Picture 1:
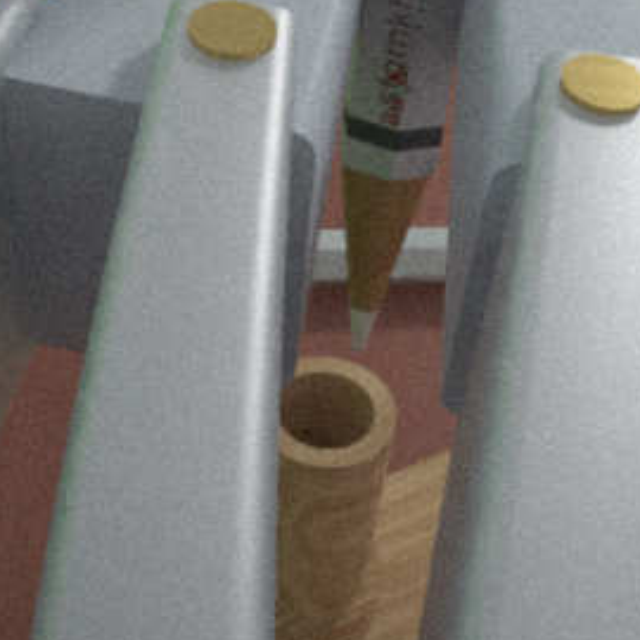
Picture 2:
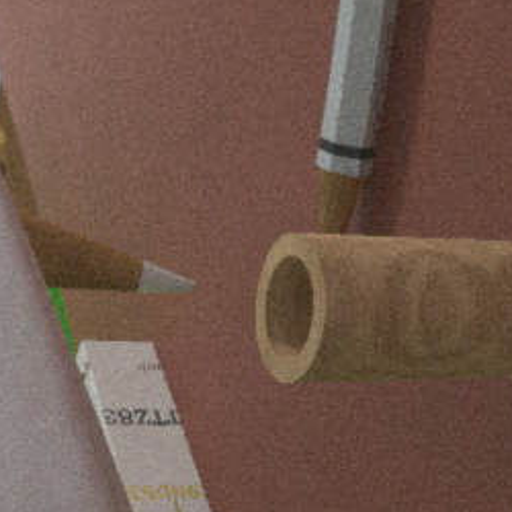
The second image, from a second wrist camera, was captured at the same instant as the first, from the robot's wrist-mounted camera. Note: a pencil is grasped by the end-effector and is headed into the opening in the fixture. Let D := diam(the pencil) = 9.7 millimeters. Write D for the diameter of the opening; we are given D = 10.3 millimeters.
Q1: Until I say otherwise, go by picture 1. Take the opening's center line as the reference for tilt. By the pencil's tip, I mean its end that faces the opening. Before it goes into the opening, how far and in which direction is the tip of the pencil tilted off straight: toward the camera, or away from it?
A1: 17° toward the camera
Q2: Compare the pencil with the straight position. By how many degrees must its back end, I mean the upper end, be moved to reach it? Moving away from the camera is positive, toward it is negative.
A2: -17°
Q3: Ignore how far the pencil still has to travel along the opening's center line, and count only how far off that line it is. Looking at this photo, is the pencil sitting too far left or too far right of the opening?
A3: It's sitting too far right.
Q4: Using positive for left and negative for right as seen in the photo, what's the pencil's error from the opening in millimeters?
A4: -2.4 mm
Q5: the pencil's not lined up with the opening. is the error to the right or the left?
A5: to the right
